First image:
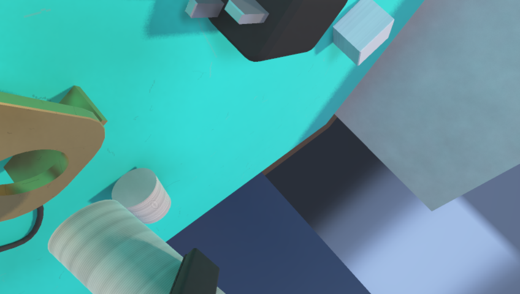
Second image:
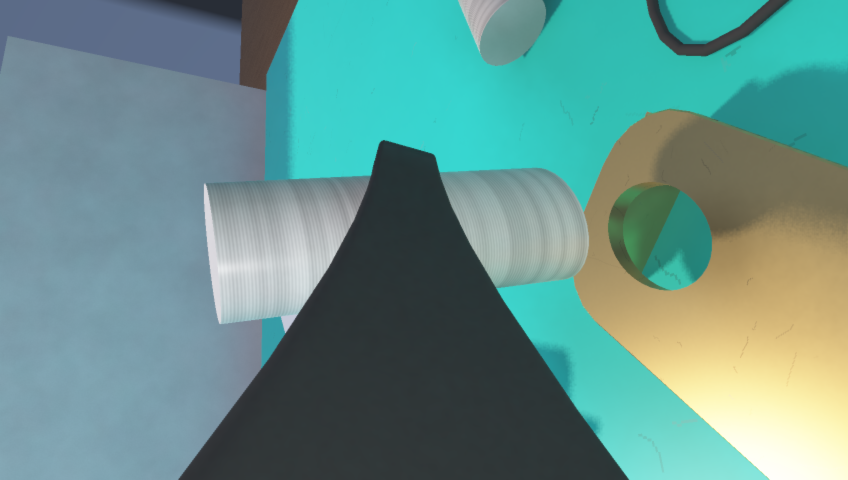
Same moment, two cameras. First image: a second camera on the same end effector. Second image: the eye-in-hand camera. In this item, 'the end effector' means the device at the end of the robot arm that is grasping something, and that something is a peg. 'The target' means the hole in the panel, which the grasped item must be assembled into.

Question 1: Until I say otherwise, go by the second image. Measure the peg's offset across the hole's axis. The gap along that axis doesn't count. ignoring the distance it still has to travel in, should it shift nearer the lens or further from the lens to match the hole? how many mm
nearer the lens, 5.2 mm

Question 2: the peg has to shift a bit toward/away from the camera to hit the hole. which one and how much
toward, 5.2 mm

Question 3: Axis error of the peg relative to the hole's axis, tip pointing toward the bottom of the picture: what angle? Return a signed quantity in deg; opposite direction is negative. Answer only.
-11.1

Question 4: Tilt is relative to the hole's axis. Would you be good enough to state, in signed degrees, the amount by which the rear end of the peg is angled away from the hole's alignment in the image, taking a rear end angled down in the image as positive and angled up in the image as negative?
+11.1°

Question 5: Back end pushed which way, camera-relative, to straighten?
Toward the camera.

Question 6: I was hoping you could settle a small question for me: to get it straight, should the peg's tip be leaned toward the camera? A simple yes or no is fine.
No
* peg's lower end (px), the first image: (88, 226)
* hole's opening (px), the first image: (28, 172)
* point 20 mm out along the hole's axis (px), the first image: (62, 219)
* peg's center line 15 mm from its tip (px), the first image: (121, 256)
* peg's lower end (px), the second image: (544, 222)
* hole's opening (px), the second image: (655, 234)
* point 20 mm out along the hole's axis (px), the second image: (585, 224)
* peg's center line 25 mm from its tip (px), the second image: (433, 232)
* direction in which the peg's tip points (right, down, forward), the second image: [0.93, -0.09, 0.37]
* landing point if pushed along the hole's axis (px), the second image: (636, 235)
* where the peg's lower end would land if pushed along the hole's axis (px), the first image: (44, 167)

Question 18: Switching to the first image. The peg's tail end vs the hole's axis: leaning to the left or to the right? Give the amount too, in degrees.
right, 9.3°

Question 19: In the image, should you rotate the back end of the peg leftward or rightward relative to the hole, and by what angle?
Leftward, 9.3°
